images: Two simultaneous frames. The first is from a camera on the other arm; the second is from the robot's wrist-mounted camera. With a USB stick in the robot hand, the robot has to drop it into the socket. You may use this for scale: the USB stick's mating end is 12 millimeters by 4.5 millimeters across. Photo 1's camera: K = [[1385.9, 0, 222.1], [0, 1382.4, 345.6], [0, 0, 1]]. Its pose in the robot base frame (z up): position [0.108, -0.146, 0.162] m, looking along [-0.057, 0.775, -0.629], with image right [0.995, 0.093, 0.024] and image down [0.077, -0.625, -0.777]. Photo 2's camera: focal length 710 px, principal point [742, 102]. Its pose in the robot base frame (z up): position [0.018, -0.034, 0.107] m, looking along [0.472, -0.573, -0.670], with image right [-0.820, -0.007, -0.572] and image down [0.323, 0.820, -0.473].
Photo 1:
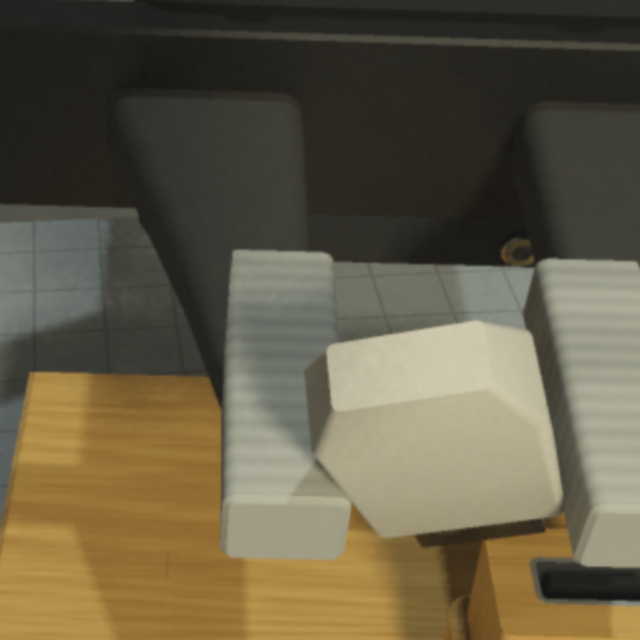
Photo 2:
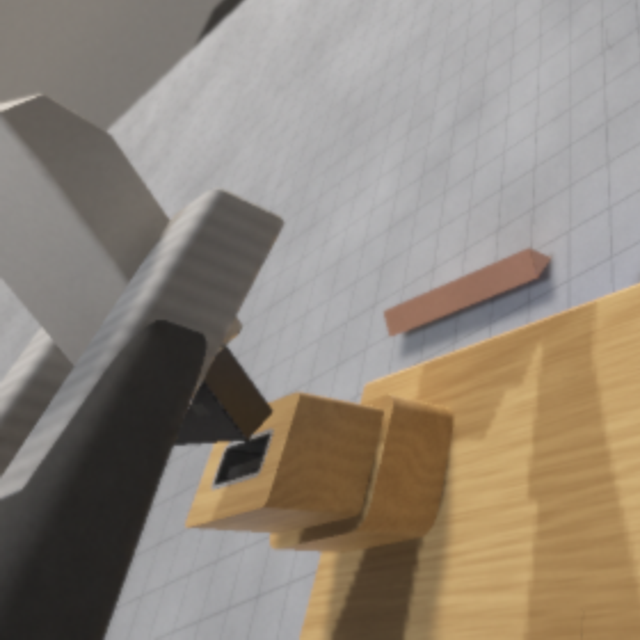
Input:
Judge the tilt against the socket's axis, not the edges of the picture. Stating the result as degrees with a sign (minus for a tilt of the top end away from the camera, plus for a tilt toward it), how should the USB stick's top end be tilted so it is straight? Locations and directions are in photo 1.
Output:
-34°
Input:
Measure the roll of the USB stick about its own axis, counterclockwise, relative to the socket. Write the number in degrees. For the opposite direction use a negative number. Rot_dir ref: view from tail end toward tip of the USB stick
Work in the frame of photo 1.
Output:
1
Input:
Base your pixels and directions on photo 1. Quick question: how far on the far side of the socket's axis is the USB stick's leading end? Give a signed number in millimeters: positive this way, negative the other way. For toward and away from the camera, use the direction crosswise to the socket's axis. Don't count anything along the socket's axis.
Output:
-4.6
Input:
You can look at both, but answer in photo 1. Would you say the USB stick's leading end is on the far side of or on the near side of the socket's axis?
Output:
Near side
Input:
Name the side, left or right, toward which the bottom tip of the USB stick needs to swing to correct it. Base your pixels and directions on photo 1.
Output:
left
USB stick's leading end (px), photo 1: [480, 518]
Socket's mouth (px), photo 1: [600, 581]
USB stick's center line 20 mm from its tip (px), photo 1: [454, 463]
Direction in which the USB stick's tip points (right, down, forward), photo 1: [0.28, 0.34, 0.90]
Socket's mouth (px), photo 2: [242, 459]
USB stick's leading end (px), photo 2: [224, 429]
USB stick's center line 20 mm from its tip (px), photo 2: [129, 304]
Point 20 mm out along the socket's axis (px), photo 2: [71, 437]
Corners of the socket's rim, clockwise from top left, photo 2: [226, 448], [272, 432], [259, 472], [212, 486]
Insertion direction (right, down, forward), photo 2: [0.57, 0.47, 0.67]
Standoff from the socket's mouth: 8.9 mm
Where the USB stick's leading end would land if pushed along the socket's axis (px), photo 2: [295, 440]
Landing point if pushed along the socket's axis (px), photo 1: [467, 579]
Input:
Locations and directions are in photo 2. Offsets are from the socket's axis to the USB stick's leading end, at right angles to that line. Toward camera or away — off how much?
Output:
13.1 mm toward the camera.
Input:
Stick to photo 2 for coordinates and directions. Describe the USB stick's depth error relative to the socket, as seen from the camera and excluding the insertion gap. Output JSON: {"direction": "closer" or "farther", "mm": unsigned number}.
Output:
{"direction": "closer", "mm": 13.1}
